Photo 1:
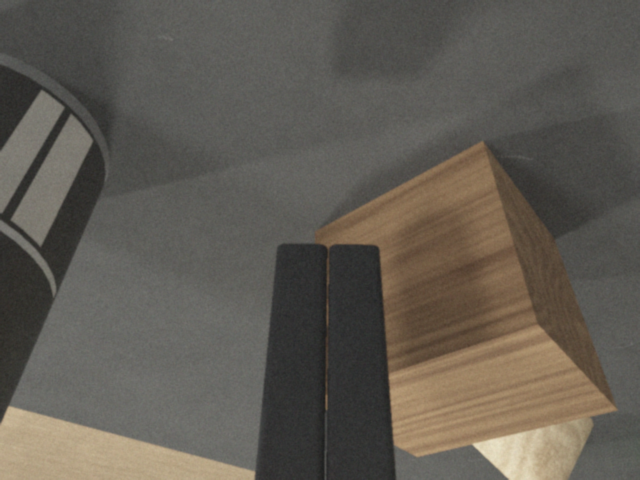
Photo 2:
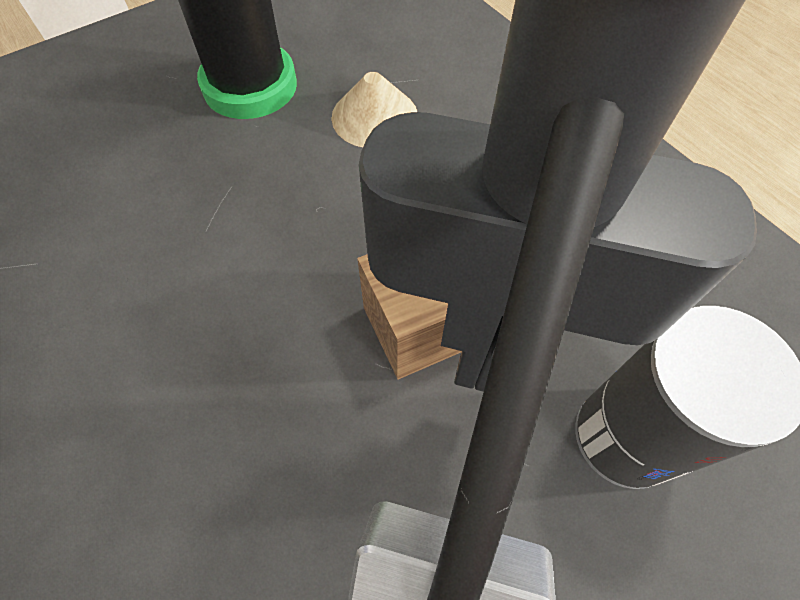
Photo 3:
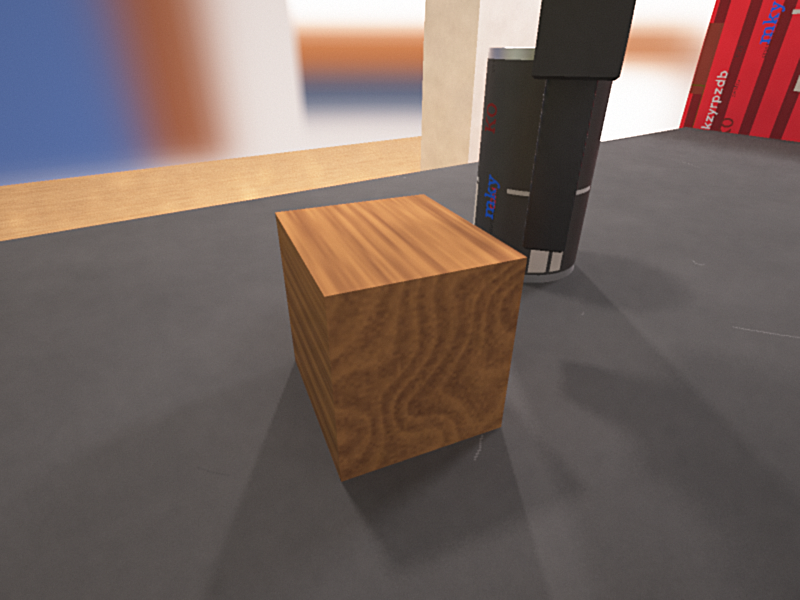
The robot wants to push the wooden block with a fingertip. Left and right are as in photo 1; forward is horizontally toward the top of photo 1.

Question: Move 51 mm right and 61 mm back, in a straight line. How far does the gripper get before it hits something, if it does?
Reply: About 24 mm

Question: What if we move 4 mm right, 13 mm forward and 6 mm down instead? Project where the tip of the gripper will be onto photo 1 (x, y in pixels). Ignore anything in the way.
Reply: (346, 207)

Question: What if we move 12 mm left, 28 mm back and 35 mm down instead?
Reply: (293, 231)

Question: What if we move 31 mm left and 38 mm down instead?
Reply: (223, 159)

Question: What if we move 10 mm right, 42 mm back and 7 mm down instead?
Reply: (358, 328)
